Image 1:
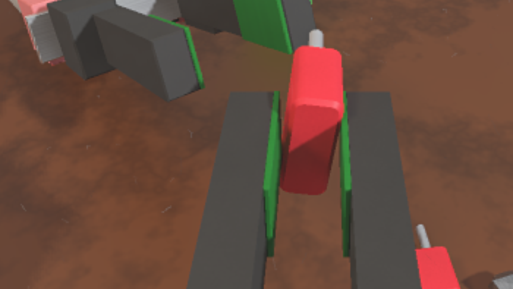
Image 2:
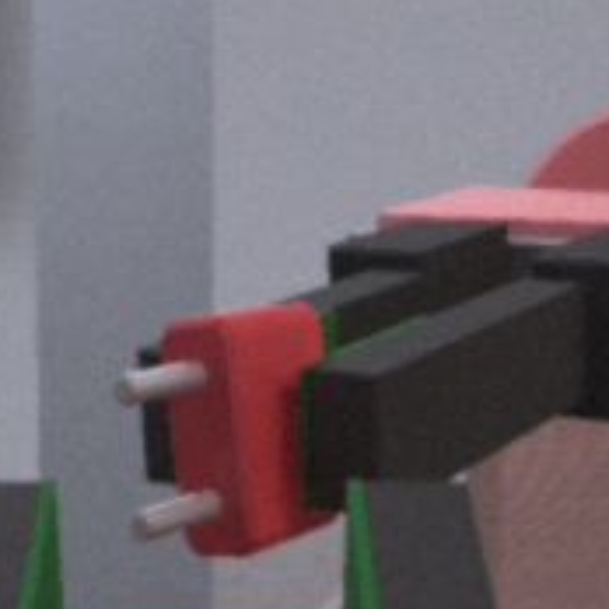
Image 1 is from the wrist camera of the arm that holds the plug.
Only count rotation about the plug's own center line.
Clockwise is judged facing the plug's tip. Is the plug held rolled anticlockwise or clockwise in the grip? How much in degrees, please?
8.4 degrees anticlockwise
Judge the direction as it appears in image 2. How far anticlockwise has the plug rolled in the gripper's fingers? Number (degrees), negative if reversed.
8.4
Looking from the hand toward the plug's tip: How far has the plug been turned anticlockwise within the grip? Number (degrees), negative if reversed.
-8.4
